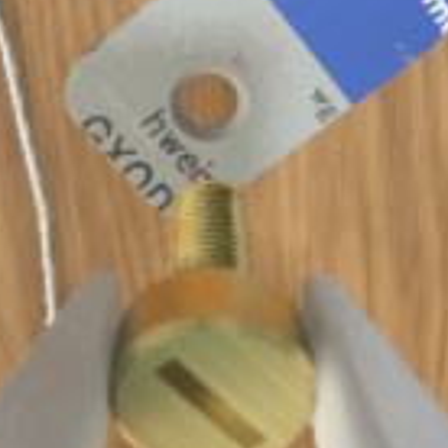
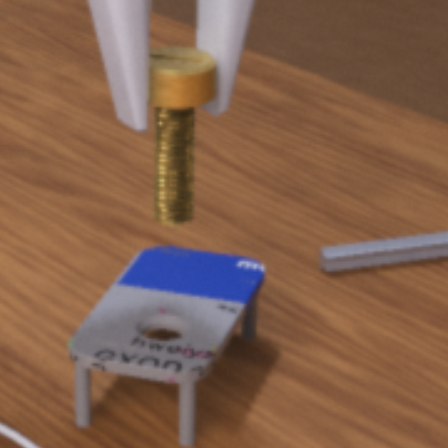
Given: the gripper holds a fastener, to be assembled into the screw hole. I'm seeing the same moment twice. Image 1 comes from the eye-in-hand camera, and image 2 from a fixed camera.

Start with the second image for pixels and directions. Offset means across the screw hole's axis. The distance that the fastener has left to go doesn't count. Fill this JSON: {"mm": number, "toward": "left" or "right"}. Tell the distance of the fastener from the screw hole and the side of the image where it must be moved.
{"mm": 2.9, "toward": "left"}

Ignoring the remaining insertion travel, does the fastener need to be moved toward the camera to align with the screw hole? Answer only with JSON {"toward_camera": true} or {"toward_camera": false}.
{"toward_camera": false}

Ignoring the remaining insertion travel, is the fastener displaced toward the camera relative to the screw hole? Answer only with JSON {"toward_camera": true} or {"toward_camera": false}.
{"toward_camera": true}

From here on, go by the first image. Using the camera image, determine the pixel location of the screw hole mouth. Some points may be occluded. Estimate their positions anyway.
[209, 104]

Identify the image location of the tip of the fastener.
[208, 210]

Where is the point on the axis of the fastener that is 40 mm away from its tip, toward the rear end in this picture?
[212, 358]

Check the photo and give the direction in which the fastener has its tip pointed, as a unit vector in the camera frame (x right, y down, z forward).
[-0.01, -0.30, 0.95]

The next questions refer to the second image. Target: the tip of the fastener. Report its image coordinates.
[173, 218]

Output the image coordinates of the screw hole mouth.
[162, 327]

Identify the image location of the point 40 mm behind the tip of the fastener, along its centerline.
[175, 88]

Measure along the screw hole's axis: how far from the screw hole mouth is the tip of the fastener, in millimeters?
38.8 mm

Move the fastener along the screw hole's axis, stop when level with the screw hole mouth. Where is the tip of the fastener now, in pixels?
[172, 335]

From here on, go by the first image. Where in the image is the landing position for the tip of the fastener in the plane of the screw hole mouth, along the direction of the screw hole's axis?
[207, 131]
